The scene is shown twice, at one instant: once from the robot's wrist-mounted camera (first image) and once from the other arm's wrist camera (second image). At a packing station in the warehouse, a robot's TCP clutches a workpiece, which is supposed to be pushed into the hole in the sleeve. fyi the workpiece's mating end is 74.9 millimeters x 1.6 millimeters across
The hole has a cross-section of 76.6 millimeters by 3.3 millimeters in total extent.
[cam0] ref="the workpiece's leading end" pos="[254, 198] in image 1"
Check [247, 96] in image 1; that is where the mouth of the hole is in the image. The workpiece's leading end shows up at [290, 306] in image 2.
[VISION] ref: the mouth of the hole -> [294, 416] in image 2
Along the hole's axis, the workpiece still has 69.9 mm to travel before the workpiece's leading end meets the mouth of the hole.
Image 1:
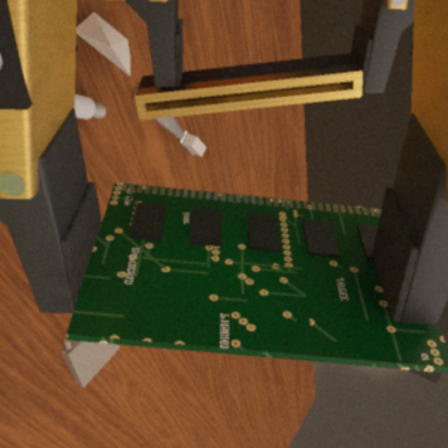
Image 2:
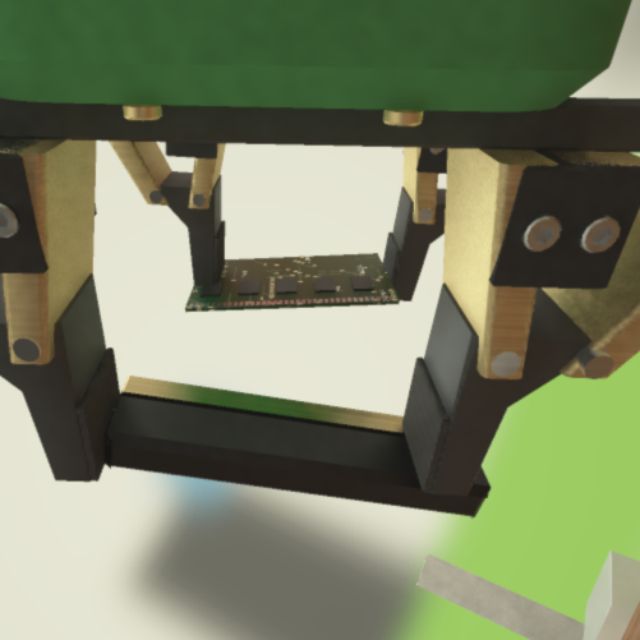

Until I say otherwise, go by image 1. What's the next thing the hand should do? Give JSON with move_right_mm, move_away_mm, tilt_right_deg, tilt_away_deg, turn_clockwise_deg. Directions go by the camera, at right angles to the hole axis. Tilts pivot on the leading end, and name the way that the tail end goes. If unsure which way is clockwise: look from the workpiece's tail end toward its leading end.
{"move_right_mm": 1.1, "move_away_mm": -2.2, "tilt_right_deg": 1, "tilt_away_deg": -2, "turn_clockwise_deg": -12}
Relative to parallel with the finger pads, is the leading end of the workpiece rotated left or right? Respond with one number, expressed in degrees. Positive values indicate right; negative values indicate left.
-1
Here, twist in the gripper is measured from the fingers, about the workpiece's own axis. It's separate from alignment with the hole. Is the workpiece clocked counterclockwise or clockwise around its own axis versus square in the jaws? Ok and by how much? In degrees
6° clockwise
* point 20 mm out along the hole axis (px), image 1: [250, 117]
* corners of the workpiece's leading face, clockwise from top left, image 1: [120, 182], [386, 208], [385, 213], [120, 187]
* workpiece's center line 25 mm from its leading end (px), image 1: [258, 256]
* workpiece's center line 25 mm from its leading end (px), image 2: [290, 282]
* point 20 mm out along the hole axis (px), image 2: [292, 374]
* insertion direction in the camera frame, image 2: [-0.04, 0.59, -0.81]
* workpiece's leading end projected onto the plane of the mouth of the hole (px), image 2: [297, 424]
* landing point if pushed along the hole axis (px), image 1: [245, 102]
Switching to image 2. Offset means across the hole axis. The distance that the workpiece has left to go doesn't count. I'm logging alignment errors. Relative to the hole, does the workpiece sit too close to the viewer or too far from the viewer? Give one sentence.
It sits too far from the viewer.
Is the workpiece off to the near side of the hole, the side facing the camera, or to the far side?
far
